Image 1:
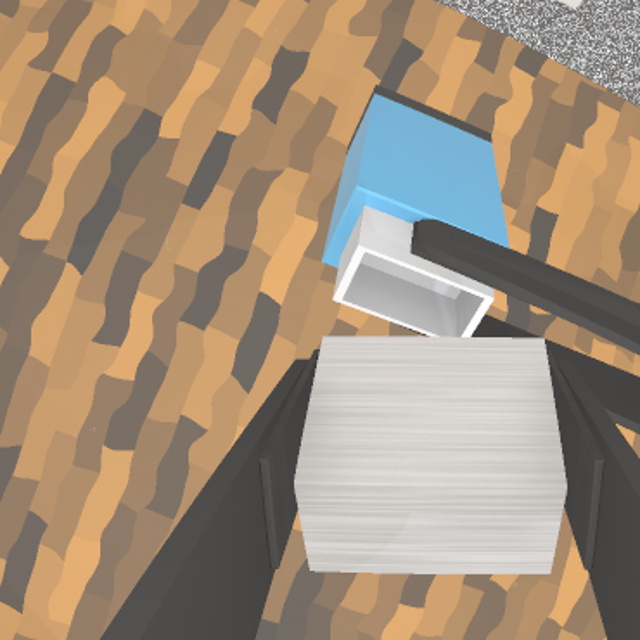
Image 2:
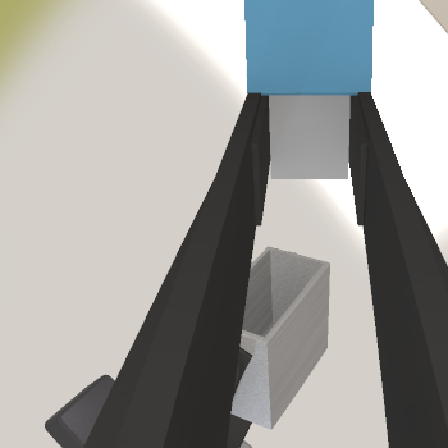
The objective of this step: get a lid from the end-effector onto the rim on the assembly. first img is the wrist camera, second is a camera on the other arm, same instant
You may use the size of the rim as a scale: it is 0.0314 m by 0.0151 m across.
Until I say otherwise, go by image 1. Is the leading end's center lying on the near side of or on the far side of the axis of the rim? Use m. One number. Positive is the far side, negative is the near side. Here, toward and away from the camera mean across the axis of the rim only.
-0.0097
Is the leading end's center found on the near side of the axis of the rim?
Yes
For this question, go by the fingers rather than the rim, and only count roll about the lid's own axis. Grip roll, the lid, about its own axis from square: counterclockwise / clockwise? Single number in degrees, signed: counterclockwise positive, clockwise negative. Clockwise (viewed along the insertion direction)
0
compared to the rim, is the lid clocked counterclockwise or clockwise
counterclockwise
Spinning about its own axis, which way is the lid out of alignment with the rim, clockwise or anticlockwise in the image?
It's out anticlockwise.
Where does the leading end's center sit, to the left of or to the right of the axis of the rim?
Right
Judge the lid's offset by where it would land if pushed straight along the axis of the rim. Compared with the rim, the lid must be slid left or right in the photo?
Left
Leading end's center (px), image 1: [433, 381]
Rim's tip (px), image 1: [413, 298]
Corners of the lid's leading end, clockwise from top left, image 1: [323, 334], [544, 337], [533, 424], [332, 422]
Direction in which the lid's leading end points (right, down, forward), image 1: [0.02, -0.67, 0.74]
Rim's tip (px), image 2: [309, 148]
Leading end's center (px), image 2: [267, 288]
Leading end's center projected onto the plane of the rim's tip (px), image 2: [262, 147]
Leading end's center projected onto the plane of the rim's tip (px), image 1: [433, 260]
